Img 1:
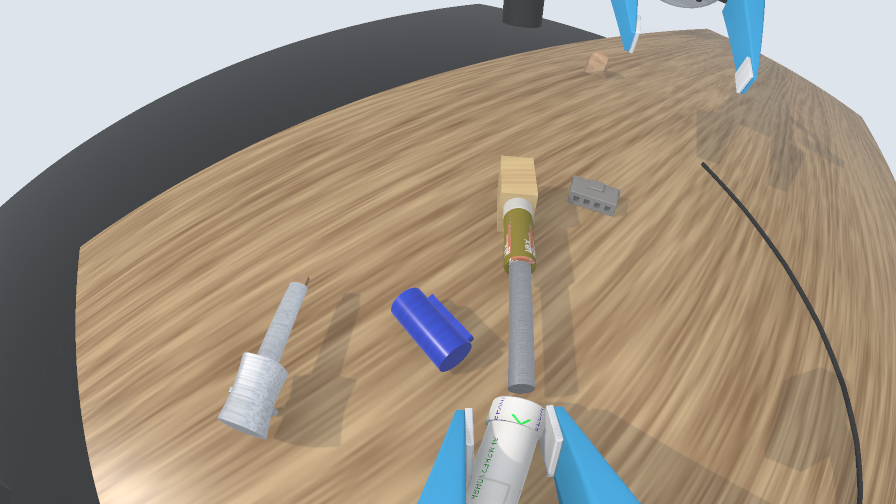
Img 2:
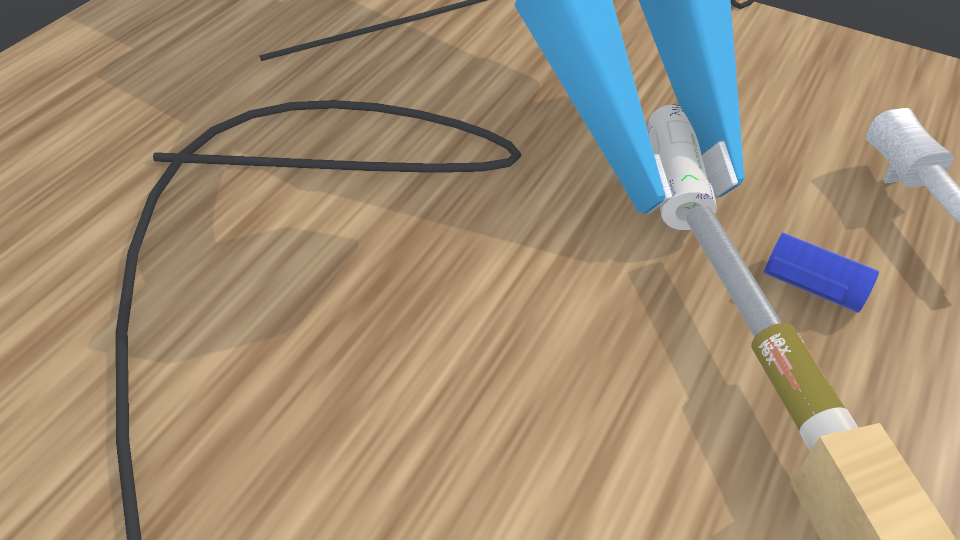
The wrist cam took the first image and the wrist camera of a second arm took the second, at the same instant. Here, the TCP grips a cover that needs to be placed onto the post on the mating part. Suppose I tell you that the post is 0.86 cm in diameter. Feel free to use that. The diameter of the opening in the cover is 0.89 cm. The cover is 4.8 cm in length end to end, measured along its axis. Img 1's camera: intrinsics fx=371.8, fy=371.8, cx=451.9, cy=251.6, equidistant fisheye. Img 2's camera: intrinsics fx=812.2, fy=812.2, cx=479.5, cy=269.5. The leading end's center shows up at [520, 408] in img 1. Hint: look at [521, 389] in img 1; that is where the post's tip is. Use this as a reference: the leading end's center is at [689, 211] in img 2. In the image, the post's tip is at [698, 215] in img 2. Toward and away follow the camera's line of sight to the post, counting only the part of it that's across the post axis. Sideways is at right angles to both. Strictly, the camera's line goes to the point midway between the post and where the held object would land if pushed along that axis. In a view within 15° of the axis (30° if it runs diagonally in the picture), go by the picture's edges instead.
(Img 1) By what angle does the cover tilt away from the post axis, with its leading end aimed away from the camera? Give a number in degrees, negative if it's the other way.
2
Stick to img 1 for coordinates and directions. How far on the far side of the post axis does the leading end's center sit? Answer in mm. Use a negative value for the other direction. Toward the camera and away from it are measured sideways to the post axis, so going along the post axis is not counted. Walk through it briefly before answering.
Img 1: leading end at [520, 408], post at [521, 389]
Img 2: leading end at [689, 211], post at [698, 215]
Let g be the gap along the axis, d the offset away from img 1's camera, and s the offset to the right in img 1
s ≈ -0.2 mm
In img 1 it looks 6.2 mm out along the axis: 0.93 g + 0.37 d = 6.2
In img 2 it looks 2.6 mm out along the axis: 0.8 g - 0.45 d + 0.4 s = 2.6
Solving: g = 5.3 mm, d = 3.5 mm
Final answer: 3.5
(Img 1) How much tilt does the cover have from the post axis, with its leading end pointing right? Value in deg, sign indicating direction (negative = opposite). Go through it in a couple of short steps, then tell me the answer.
Leading end at [520, 408]
30 mm back along its center line: [490, 496]
If it were straight, that would be at [517, 500]
The difference has a component of 26.5 px left
At about 3.46 px/mm, that's 26.5 / 3.46 = 7.7 mm
Its rear end leans asin(7.7 / 30) = 15° that way, so its leading end points right
Final answer: 15
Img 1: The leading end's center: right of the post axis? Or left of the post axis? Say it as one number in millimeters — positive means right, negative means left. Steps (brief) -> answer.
Leading end at [520, 408], post at [521, 389]
Gap along the axis ≈ 5.4 mm
Pushed straight on, it lands at [520, 392]
Its miss has a component of 0.7 px left
Scale that way ≈ 3.11 px/mm
Offset = 0.7 / 3.11 = 0.2 mm
Final answer: -0.2
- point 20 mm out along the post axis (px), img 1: [520, 449]
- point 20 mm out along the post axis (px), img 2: [674, 175]
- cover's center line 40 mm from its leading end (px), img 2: [672, 135]
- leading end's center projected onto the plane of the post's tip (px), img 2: [695, 222]
